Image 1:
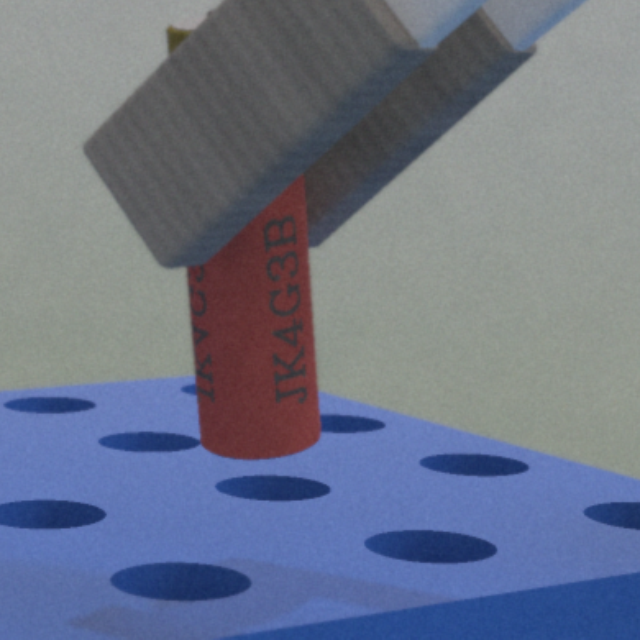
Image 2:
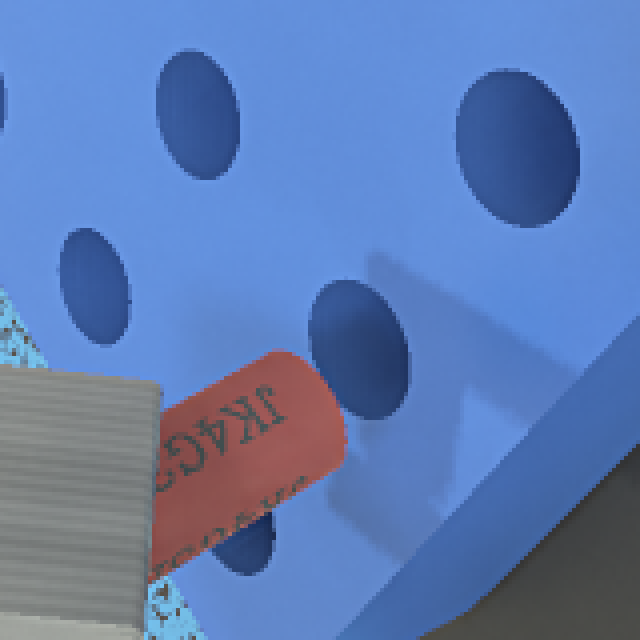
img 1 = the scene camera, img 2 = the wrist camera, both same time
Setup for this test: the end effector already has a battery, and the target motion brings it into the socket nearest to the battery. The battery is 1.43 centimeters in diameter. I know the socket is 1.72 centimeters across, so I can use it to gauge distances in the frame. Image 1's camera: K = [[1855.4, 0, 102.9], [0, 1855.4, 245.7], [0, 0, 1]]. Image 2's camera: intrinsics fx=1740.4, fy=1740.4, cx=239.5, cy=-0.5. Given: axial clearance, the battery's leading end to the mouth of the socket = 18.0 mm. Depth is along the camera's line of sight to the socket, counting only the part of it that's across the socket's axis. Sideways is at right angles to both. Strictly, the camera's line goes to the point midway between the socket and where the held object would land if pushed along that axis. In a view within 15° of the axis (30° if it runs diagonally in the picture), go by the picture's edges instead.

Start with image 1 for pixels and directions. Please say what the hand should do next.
Tilt the battery's back end 5.2 deg right and 9.1 deg away from the camera, pivoting on its tip. Move the battery 9 mm left and 3 mm away from the camera. Then slide it straight in.
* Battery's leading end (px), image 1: (260, 440)
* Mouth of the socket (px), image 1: (180, 580)
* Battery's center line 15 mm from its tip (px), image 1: (251, 319)
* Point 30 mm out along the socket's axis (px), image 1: (183, 335)
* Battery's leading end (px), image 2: (304, 409)
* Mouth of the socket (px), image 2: (358, 349)
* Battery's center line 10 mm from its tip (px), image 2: (234, 450)
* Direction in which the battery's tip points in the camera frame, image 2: [0.76, -0.29, 0.58]
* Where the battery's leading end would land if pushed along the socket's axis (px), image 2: (417, 366)
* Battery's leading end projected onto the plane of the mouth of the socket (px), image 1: (258, 588)
